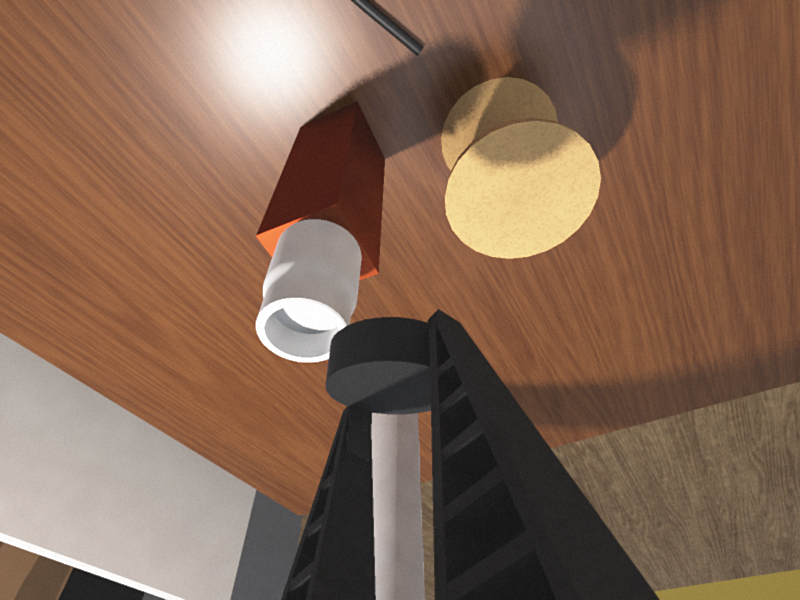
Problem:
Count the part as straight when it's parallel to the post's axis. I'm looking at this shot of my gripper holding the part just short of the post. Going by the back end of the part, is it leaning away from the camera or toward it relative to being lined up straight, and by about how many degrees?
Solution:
Away from the camera, 14°
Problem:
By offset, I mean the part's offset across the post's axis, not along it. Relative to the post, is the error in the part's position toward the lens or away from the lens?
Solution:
Toward the lens
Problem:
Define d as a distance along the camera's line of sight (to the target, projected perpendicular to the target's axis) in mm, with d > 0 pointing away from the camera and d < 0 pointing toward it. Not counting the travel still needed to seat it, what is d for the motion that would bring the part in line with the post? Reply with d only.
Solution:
22.0
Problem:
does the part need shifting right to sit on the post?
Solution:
no
